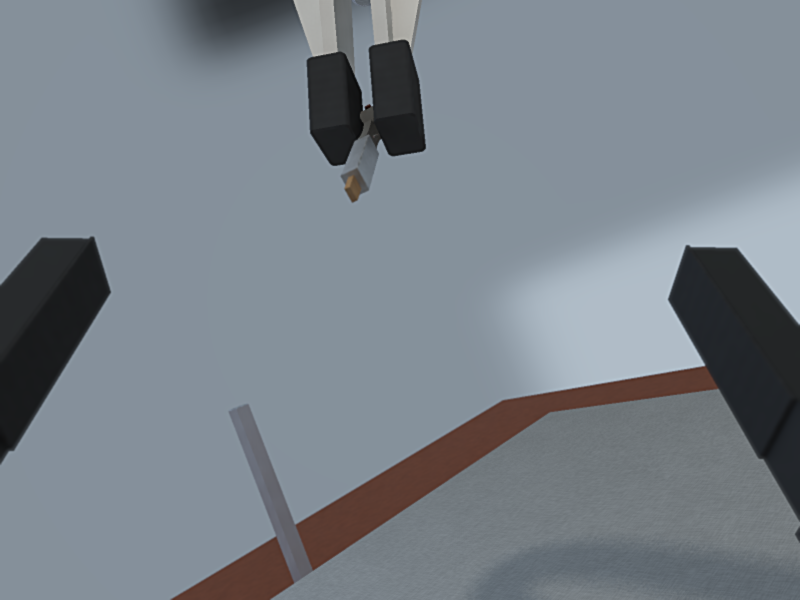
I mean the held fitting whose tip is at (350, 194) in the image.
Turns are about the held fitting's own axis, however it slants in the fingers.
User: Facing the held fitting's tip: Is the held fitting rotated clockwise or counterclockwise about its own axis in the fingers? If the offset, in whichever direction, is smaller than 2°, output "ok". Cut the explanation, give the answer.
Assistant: counterclockwise
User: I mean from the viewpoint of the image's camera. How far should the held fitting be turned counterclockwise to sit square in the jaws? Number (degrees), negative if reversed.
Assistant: -15.6
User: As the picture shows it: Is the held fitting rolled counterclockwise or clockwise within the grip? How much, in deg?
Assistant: counterclockwise, 15.6°
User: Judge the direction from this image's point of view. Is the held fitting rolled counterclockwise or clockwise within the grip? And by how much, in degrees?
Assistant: counterclockwise, 15.6°
